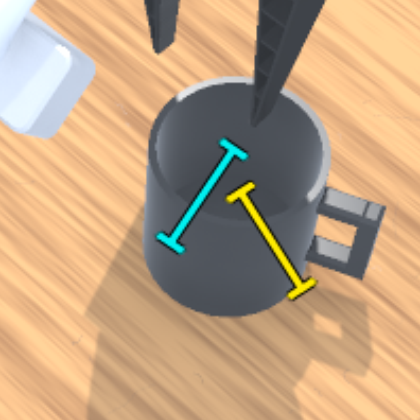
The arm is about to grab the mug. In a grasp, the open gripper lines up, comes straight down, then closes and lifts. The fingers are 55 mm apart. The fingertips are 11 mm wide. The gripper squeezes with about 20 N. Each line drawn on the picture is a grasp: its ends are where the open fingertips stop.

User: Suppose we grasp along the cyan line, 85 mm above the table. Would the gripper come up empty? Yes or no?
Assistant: Yes
